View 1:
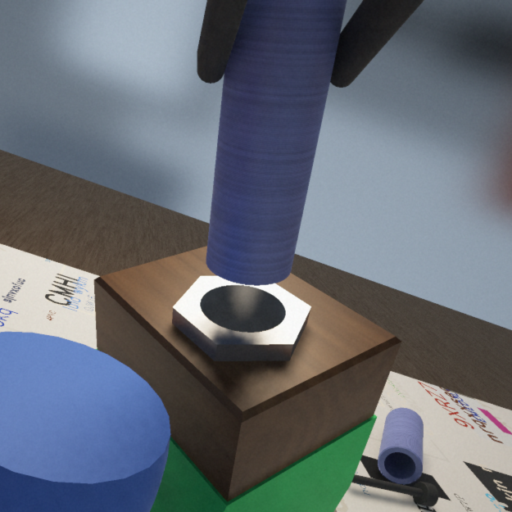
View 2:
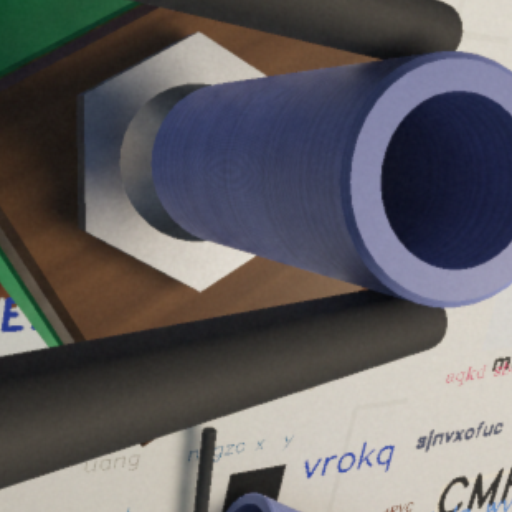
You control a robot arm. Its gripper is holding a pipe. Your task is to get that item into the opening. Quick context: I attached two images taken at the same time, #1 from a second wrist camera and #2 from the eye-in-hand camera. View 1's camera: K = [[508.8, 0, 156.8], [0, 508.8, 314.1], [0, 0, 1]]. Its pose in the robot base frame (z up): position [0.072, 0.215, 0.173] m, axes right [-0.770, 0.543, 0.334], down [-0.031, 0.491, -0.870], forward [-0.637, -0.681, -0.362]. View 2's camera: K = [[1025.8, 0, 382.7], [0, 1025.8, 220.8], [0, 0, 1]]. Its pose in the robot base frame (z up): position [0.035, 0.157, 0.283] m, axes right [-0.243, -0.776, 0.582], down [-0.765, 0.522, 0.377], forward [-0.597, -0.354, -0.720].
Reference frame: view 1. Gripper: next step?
It's lined up and straight, so push it straight in.
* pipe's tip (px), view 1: (248, 263)
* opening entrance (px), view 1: (242, 306)
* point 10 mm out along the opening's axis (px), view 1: (246, 282)
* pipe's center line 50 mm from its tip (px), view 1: (272, 103)
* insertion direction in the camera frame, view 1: [-0.03, 0.82, 0.57]
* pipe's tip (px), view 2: (231, 164)
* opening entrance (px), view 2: (199, 163)
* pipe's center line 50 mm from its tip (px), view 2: (356, 173)
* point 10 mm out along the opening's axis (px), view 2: (216, 164)
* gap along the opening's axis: 1.68 cm
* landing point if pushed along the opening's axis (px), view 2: (202, 161)
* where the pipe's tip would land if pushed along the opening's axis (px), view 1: (241, 306)
